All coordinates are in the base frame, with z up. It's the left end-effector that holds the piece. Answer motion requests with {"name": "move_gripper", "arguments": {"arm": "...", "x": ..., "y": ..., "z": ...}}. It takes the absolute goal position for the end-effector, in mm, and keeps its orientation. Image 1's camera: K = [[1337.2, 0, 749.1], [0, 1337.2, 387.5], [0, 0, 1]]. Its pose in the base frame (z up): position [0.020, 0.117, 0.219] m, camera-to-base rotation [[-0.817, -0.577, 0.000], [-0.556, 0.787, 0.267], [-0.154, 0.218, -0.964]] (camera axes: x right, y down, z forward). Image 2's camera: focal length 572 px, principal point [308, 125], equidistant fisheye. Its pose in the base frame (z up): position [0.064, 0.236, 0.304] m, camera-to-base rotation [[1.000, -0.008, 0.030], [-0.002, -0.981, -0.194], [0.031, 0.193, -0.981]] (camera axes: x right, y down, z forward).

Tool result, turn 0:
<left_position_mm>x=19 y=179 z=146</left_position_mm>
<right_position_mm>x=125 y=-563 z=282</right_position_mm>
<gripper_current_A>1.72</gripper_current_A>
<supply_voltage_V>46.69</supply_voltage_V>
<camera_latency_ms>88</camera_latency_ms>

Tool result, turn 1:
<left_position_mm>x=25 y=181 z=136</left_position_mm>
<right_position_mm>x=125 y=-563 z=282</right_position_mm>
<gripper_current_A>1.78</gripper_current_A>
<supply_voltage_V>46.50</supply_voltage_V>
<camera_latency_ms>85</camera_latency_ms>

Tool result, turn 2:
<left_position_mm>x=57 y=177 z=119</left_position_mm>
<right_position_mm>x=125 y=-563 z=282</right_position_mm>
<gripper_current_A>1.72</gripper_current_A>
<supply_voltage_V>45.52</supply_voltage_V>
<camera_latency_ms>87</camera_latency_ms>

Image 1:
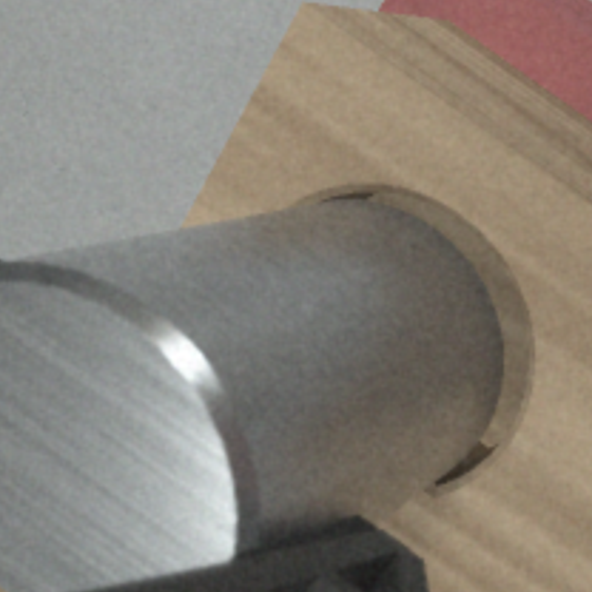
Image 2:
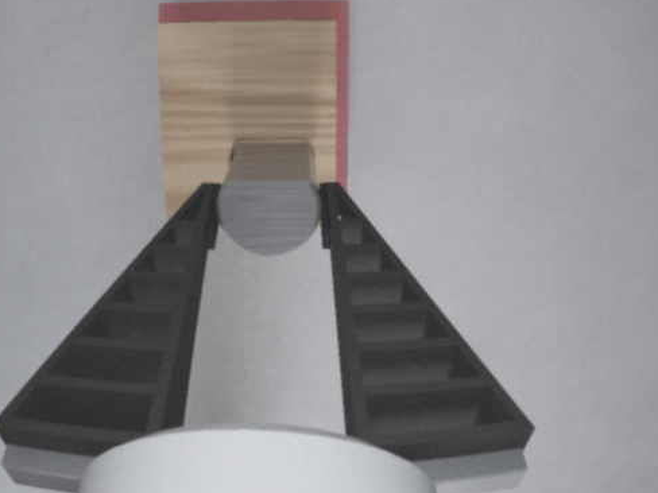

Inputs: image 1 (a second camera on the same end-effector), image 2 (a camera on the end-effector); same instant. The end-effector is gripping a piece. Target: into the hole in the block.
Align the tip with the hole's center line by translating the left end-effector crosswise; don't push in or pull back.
{"name": "move_gripper", "arguments": {"arm": "left", "x": 56, "y": 177, "z": 119}}
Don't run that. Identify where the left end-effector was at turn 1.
x=25 y=181 z=136
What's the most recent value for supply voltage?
45.52 V
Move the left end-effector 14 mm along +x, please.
{"name": "move_gripper", "arguments": {"arm": "left", "x": 71, "y": 177, "z": 119}}
